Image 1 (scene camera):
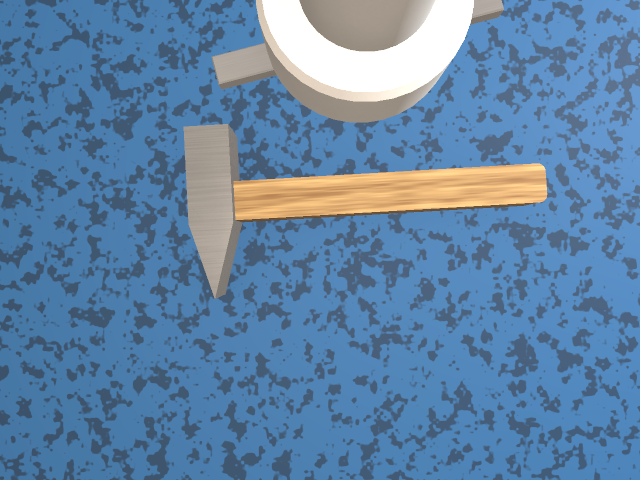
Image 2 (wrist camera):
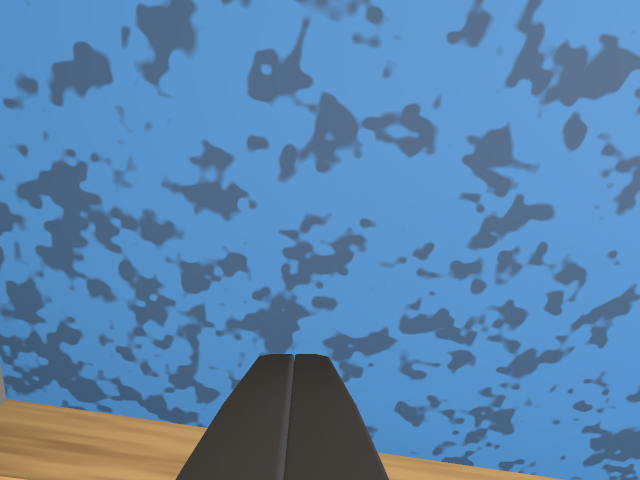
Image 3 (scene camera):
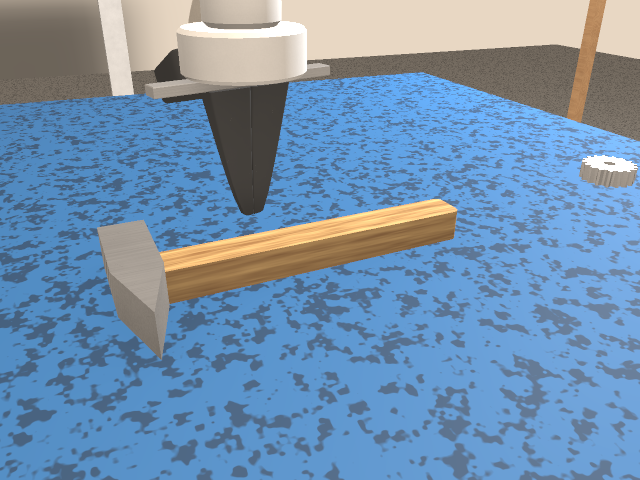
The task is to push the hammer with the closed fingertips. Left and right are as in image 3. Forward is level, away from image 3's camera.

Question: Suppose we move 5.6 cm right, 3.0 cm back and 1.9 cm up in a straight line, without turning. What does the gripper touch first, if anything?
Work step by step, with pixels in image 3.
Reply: Path of the gripper's tip: [252, 212] to [344, 203]
Height above the table: 1.4 cm to 3.3 cm
Nothing is in the way.
Answer: Nothing
